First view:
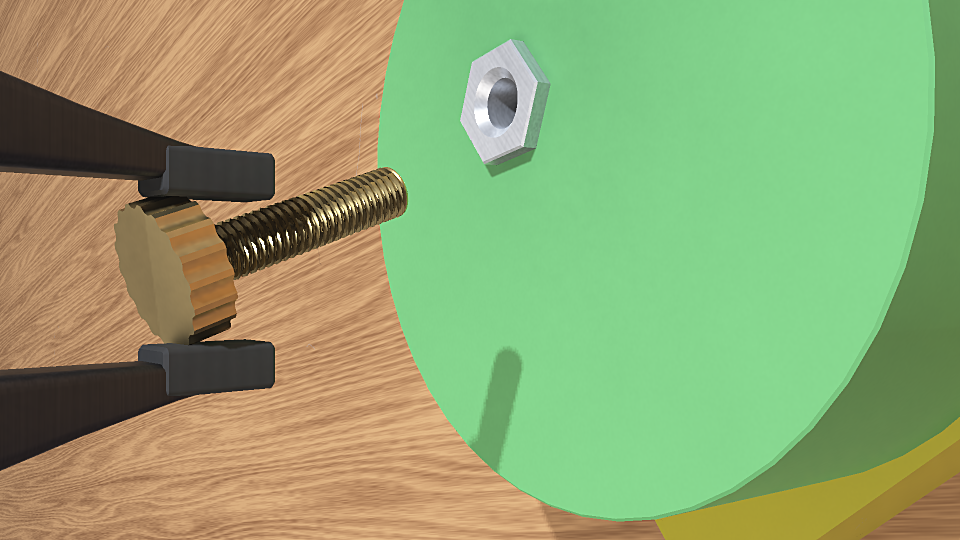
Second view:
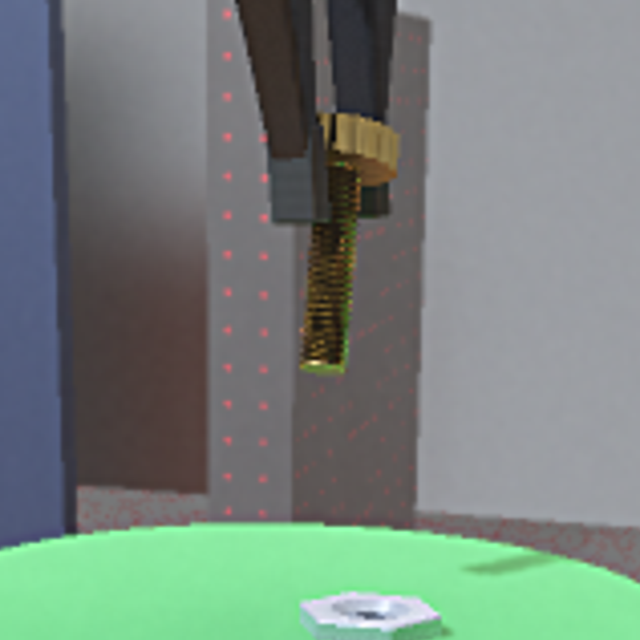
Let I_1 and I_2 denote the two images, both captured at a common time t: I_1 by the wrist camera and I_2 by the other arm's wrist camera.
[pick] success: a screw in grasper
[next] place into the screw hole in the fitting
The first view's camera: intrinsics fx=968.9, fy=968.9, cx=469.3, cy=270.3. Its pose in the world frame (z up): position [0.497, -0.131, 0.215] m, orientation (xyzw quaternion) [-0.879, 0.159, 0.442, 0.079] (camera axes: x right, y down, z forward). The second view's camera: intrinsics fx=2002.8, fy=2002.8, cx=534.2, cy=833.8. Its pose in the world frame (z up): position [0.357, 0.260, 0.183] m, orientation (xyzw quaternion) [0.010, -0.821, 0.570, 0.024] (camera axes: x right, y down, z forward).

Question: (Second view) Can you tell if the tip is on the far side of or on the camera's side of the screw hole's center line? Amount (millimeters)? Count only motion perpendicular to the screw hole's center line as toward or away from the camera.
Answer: far side, 25.1 mm

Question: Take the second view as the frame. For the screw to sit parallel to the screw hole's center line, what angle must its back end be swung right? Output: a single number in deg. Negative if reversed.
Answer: -3

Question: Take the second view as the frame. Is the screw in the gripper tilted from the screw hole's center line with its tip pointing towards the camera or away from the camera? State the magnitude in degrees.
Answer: towards, 19 degrees

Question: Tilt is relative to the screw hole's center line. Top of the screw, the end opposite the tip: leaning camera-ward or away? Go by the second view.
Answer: Away
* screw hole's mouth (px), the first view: [495, 102]
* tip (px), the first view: [392, 191]
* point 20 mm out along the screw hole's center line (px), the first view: [404, 90]
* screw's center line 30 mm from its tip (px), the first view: [217, 254]
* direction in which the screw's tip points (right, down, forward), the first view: [0.71, -0.33, 0.63]
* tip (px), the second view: [323, 370]
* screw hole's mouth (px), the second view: [370, 608]
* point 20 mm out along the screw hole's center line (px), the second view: [373, 484]
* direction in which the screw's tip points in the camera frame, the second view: [-0.08, 1.00, 0.02]
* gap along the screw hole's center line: 33.9 mm
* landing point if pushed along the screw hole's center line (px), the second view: [320, 571]
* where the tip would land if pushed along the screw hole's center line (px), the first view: [561, 200]
